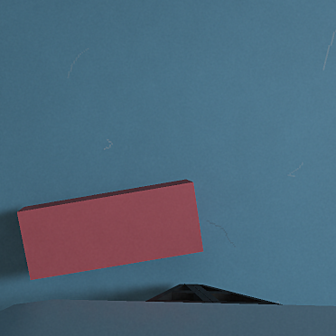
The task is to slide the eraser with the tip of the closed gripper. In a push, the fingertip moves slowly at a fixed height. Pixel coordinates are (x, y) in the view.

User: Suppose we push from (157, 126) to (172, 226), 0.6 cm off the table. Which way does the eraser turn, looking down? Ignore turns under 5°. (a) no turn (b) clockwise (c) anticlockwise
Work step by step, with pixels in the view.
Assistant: In the view, it goes mostly down.
The center of mass is at (110, 228).
The push's line passes right of the center of mass.
Pushing down, right of the center of mass, turns it clockwise.
Answer: b
